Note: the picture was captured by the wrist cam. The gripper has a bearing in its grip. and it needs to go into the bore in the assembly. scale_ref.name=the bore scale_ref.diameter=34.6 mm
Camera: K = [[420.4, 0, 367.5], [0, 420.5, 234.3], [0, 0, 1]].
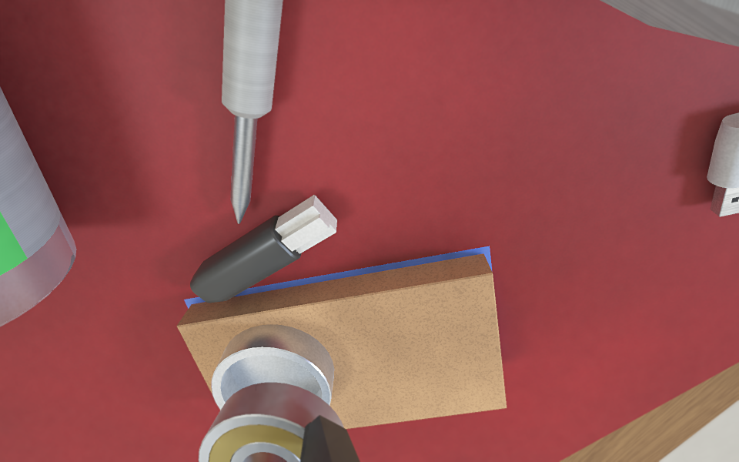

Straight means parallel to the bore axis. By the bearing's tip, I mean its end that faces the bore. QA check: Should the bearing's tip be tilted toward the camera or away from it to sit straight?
The tip should be tilted 4.9° toward the camera.

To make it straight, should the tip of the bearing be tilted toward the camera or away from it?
The tip should be tilted 4.9° toward the camera.

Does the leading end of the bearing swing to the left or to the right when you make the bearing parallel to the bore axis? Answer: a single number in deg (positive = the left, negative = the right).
6.1

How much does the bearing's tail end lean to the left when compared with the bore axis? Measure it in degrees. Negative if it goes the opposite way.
6.1

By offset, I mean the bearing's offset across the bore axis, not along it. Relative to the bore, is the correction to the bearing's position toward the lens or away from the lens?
Away from the lens

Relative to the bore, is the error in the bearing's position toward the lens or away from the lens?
Toward the lens

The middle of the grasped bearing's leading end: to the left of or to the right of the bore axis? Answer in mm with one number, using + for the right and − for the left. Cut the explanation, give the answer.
6.2
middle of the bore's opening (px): [271, 394]
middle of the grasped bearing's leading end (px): [281, 436]
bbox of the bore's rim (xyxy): [220, 355, 320, 429]
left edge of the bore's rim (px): [220, 383]
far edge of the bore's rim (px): [262, 427]
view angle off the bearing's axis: 48.1°
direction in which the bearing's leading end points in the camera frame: [0.10, -0.34, 0.94]
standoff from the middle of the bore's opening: 30.6 mm
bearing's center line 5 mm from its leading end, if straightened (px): [277, 454]
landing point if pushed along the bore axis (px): [301, 353]
